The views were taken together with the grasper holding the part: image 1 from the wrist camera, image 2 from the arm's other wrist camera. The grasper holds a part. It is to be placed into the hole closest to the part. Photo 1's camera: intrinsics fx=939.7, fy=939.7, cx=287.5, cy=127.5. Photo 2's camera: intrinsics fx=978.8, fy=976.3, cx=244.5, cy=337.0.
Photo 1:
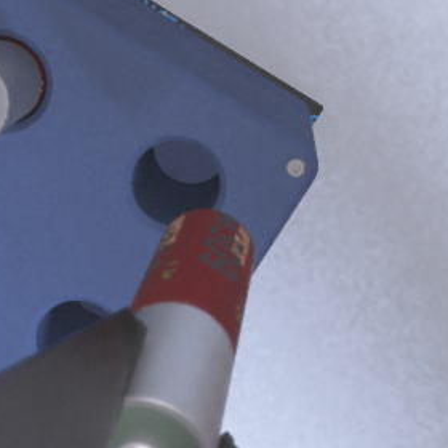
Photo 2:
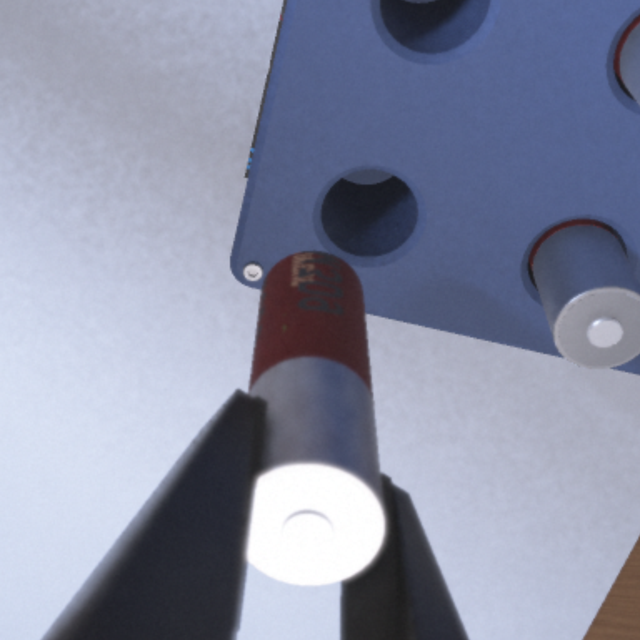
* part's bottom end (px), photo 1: (207, 253)
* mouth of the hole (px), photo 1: (174, 185)
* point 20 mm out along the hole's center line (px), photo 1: (164, 211)
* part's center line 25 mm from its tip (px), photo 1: (187, 314)
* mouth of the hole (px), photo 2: (369, 217)
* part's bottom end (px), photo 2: (311, 297)
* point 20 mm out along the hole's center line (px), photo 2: (370, 263)
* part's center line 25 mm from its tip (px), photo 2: (310, 365)
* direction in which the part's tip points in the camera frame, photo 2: [0.07, -0.46, 0.89]
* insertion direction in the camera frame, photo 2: [0.09, -0.54, 0.84]
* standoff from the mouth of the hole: 34.3 mm
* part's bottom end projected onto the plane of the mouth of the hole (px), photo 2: (318, 213)
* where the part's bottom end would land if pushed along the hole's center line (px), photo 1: (218, 203)
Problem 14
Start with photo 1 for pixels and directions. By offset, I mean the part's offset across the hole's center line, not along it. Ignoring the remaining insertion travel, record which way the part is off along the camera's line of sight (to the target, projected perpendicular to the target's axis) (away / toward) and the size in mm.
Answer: Away, 0.8 mm
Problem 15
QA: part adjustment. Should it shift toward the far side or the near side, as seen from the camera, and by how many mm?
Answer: Near side, 0.8 mm
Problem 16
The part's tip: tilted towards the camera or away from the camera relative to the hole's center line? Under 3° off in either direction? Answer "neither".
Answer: towards
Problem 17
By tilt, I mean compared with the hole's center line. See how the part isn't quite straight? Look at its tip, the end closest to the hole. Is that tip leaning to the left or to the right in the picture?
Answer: Right
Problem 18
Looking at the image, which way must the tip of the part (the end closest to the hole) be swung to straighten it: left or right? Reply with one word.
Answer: left
